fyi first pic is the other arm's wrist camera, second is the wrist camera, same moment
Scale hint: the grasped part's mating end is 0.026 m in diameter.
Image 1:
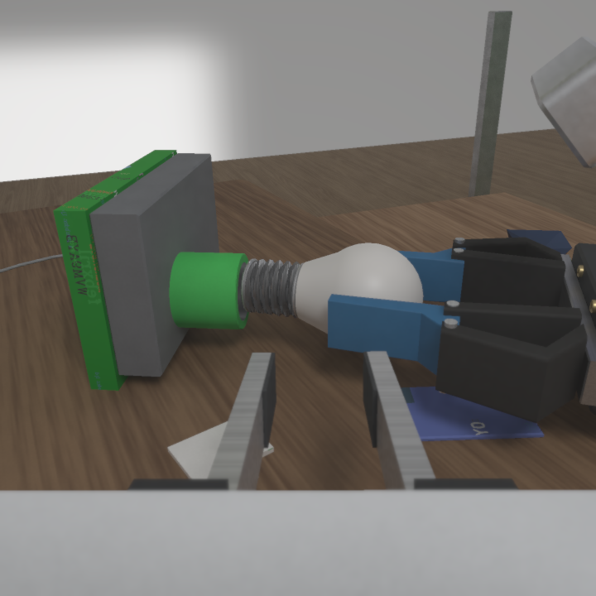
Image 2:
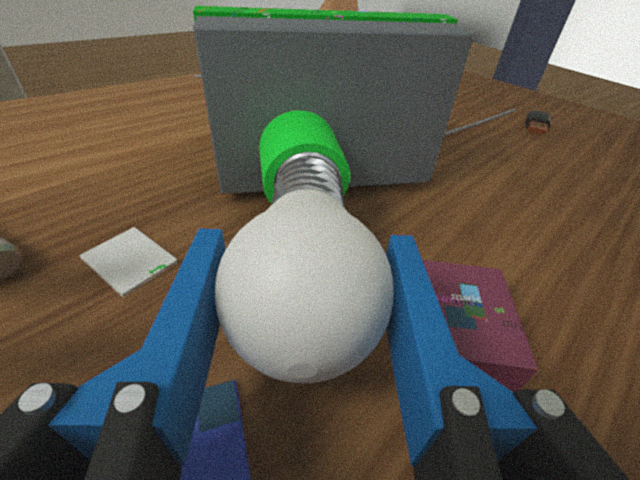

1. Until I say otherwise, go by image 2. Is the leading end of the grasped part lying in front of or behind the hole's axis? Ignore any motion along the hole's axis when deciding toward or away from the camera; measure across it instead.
In front
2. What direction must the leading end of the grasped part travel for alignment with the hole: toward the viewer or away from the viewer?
Away
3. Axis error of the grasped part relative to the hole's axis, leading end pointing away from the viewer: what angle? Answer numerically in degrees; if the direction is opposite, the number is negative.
3
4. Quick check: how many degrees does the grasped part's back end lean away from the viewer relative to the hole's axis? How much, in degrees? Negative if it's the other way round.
-3
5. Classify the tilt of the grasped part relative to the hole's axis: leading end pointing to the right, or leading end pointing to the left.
Right
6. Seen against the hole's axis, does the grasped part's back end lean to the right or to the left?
Left
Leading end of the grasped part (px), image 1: (249, 285)
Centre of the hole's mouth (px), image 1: (243, 291)
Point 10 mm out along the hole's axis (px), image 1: (264, 292)
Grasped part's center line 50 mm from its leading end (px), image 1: (355, 295)
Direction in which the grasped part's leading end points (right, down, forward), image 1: [-0.96, -0.10, 0.26]
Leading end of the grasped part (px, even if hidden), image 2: (309, 179)
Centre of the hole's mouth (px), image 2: (307, 182)
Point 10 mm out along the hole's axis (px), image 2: (311, 197)
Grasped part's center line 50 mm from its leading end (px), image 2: (305, 274)
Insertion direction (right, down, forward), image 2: [-0.18, -0.66, 0.73]
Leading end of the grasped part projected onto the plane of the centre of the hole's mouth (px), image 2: (307, 175)
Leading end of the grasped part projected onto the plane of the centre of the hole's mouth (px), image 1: (243, 284)
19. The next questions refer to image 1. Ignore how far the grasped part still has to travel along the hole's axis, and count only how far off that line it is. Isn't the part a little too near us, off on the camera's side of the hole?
Yes
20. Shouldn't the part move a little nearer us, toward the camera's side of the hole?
No
